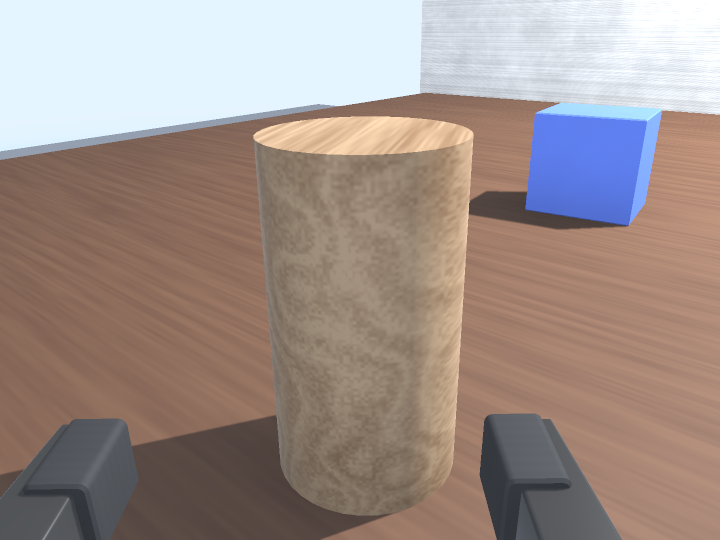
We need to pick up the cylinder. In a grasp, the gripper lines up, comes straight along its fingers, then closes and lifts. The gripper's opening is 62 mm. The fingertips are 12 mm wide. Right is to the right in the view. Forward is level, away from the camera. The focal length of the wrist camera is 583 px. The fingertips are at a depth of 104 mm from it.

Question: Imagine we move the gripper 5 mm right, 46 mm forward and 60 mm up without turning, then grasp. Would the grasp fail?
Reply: Yes.

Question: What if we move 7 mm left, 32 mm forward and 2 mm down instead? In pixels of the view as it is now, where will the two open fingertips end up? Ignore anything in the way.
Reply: (153, 365) and (423, 362)

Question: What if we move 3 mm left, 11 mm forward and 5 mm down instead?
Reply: (145, 433) and (455, 429)

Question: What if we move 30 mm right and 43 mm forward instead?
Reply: (316, 332) and (569, 329)
